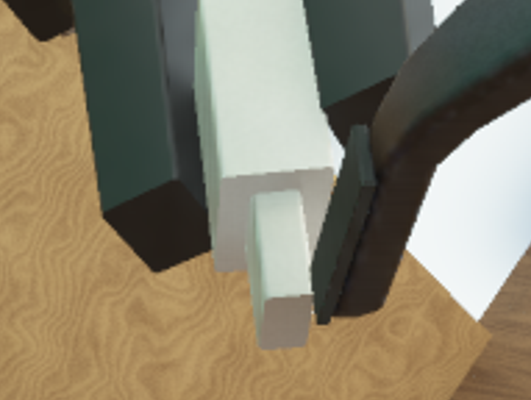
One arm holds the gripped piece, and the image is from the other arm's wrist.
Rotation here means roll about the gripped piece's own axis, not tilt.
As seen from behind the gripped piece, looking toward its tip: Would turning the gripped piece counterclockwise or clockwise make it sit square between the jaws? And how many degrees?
clockwise, 28 degrees

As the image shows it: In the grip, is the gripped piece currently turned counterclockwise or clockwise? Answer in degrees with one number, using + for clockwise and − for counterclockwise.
28
